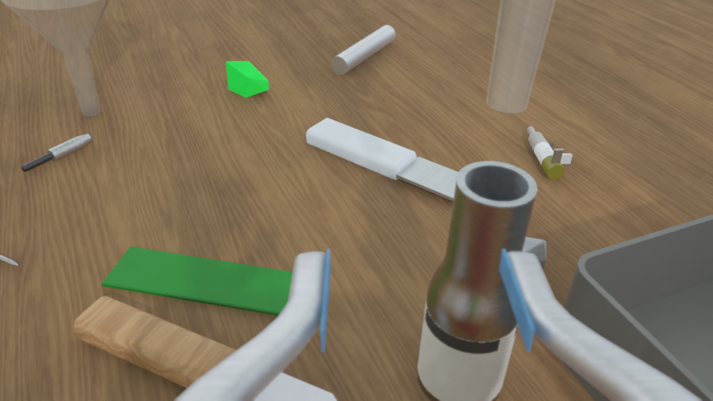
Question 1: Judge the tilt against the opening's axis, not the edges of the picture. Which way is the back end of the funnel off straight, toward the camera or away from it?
Away from the camera, by 2°.

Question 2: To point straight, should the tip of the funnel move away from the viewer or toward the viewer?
away

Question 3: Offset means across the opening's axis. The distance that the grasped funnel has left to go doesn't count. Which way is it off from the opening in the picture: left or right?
Left

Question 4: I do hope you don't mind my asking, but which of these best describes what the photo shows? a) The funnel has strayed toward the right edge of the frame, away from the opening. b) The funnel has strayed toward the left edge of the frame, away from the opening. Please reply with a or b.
b

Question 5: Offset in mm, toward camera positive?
-5.6 mm

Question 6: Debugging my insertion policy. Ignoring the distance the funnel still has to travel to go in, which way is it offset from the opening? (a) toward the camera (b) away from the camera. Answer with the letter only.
b
